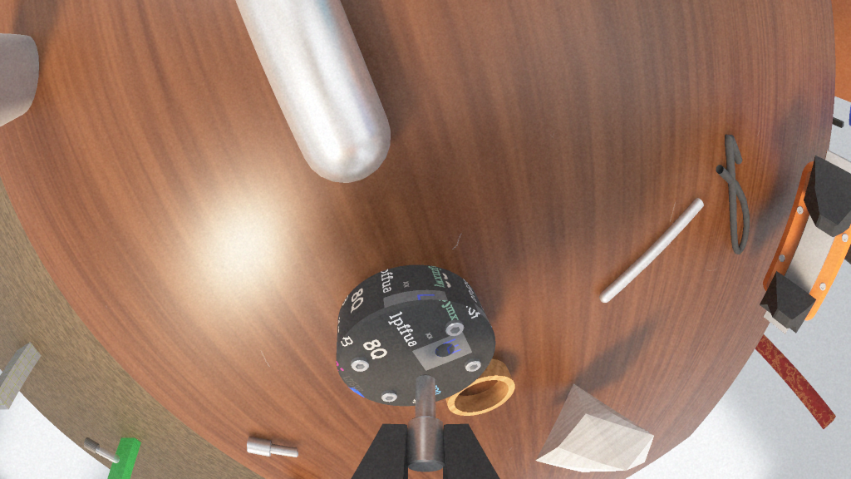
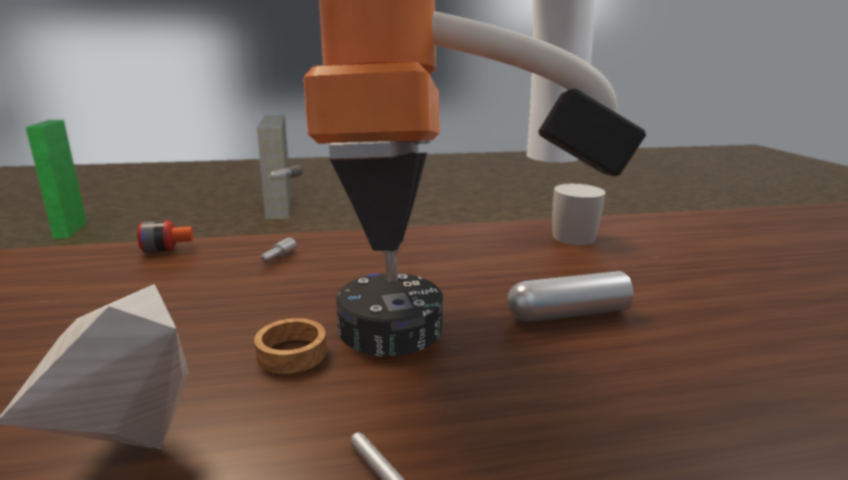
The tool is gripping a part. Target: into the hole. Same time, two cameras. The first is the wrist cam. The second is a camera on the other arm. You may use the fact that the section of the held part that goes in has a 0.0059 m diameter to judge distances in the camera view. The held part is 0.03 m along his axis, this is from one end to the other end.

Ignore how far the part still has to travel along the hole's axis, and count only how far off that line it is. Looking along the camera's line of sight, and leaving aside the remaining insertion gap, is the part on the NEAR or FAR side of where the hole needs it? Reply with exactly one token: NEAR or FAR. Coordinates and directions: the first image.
FAR
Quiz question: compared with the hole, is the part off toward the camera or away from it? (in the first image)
Away from it
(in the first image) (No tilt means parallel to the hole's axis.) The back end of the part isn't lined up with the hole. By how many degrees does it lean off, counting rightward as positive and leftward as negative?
-10°
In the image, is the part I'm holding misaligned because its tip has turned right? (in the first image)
Yes
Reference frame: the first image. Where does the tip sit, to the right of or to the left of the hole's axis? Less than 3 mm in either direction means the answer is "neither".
Left
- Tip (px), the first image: (425, 377)
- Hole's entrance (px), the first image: (445, 350)
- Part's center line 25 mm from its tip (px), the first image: (425, 451)
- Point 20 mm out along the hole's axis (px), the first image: (460, 400)
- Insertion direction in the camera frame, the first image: [-0.17, -0.47, 0.86]
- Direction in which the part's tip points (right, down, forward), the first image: [0.00, -0.53, 0.85]
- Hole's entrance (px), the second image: (398, 302)
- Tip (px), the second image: (392, 282)
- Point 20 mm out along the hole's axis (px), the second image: (398, 264)
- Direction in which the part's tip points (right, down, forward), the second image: [0.03, 0.98, 0.18]
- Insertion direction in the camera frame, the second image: [-0.01, 0.94, 0.35]
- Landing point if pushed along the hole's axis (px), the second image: (392, 294)
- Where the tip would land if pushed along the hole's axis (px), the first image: (421, 361)
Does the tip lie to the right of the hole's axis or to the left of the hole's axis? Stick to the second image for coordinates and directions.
Left
